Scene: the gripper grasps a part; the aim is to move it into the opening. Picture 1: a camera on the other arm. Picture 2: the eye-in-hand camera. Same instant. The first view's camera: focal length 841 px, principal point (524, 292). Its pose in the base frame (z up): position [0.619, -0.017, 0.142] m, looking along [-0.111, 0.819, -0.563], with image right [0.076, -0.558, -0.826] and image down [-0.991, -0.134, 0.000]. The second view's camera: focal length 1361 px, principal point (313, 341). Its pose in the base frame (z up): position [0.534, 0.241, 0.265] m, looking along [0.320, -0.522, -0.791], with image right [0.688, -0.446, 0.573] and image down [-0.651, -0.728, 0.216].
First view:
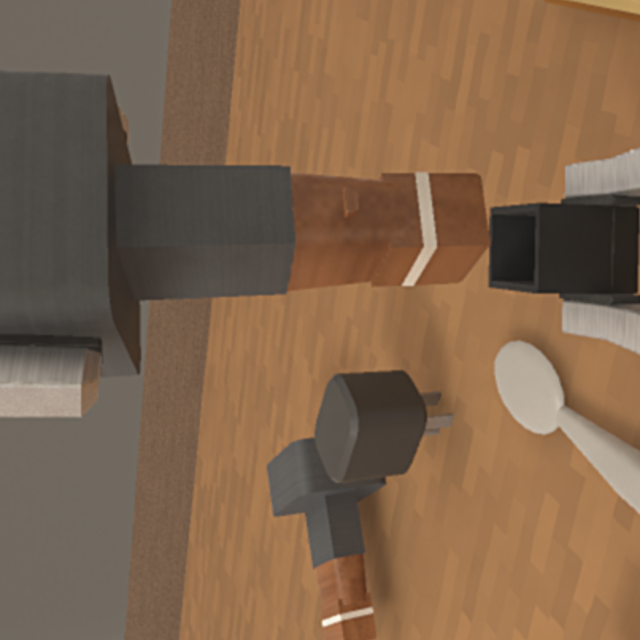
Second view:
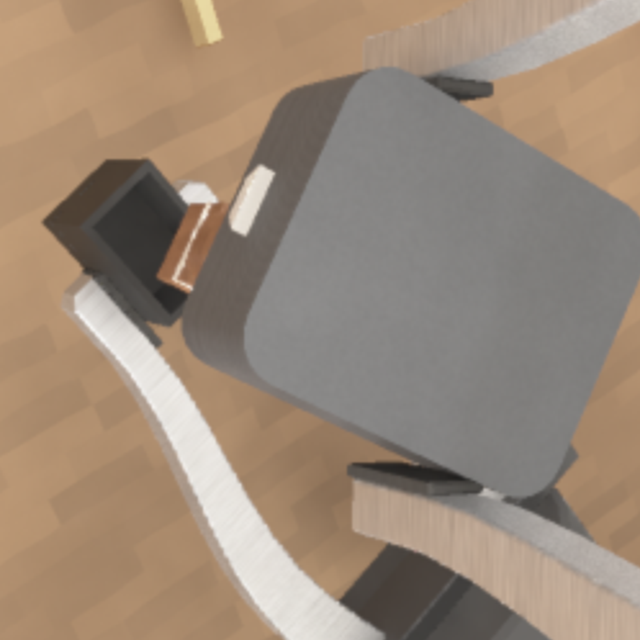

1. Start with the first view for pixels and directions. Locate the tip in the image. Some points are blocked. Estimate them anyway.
(471, 230)
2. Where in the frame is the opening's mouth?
(512, 247)
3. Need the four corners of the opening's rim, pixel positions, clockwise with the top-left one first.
(492, 214), (535, 211), (534, 285), (491, 280)
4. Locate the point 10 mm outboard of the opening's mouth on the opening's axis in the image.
(468, 247)
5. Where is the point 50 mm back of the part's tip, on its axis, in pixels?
(205, 236)
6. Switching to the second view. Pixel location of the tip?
(225, 267)
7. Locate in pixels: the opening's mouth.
(159, 244)
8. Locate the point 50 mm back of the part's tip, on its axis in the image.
(337, 278)
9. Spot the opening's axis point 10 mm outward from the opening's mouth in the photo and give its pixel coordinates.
(180, 247)
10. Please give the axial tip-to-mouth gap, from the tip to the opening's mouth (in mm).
12.5 mm
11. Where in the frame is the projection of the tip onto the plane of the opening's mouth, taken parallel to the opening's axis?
(197, 262)
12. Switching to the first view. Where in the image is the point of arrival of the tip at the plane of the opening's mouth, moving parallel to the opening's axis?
(528, 232)
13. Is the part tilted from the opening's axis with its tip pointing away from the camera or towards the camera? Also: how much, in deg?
Towards, 5 deg
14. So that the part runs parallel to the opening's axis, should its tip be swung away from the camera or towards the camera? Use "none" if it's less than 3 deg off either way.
Away
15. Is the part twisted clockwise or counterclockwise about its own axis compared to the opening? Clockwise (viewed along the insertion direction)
Counterclockwise
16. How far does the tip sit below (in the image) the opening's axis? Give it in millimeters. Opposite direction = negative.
-3.4
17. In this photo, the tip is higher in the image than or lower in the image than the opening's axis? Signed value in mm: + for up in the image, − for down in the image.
3.4
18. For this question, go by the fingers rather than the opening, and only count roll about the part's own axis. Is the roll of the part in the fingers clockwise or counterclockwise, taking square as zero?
Clockwise
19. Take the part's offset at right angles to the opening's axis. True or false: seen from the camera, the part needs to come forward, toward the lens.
False
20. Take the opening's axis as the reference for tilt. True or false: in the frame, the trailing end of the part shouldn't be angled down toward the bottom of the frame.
True
